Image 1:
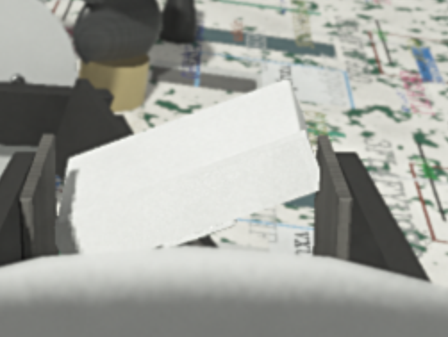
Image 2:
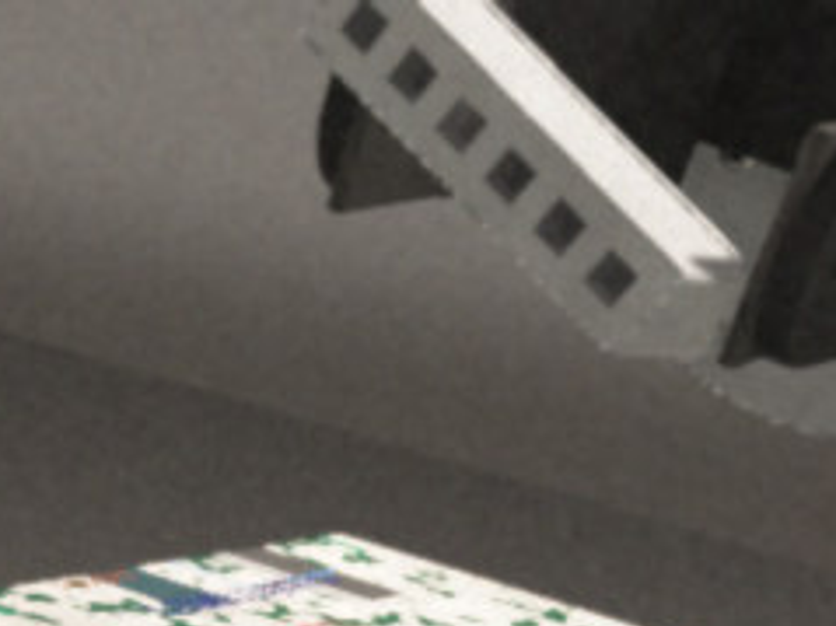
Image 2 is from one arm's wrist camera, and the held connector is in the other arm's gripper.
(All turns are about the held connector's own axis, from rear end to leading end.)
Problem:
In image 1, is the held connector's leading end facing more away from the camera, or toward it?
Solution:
Away
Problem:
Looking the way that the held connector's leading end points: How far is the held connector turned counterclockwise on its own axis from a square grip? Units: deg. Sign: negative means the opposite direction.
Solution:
22
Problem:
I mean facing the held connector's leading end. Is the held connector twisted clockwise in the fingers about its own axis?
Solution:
Yes
